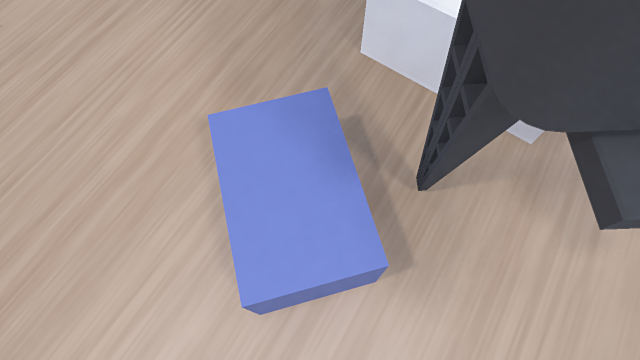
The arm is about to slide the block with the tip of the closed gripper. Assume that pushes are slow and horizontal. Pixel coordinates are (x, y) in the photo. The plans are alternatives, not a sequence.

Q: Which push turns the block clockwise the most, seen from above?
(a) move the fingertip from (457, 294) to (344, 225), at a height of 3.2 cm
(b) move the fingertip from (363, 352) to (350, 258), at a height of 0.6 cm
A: (a)
